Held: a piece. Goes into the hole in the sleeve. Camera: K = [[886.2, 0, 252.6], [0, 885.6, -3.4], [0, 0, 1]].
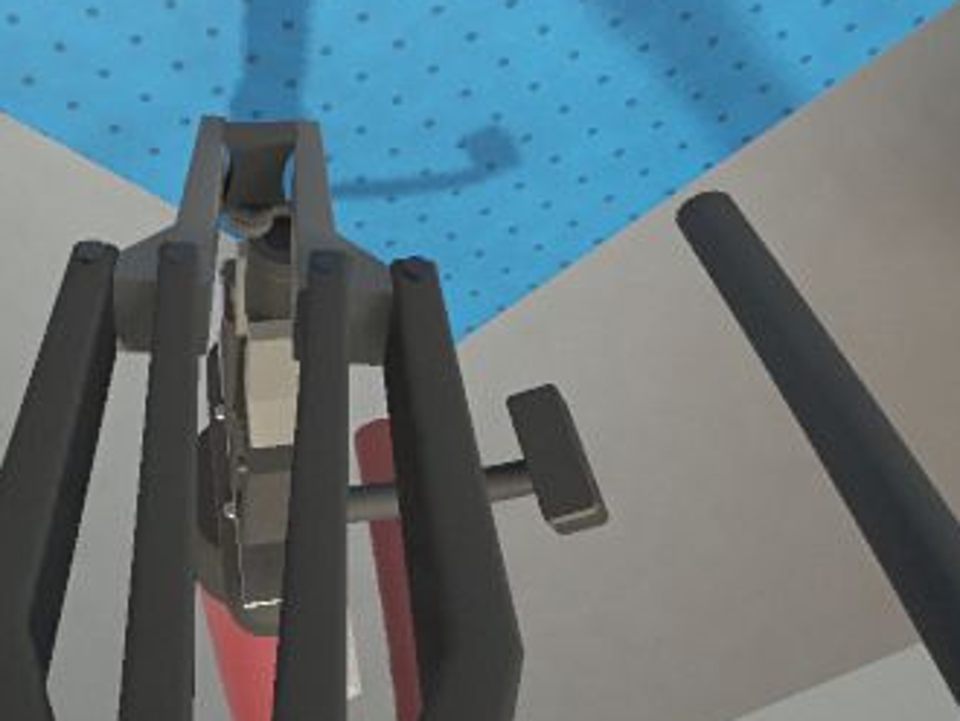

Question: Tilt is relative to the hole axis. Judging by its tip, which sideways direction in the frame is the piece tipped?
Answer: Left
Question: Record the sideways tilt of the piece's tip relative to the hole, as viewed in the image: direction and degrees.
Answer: Left, 3°
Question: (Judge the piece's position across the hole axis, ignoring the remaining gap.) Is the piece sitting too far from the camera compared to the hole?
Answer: No
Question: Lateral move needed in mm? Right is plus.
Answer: 8.5 mm
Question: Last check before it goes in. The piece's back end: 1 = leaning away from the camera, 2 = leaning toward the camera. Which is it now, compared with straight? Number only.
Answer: 1
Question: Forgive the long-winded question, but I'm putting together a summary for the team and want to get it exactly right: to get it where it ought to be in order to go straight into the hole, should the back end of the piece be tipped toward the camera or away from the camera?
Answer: Toward
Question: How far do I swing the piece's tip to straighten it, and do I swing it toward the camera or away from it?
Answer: 7°, away from the camera
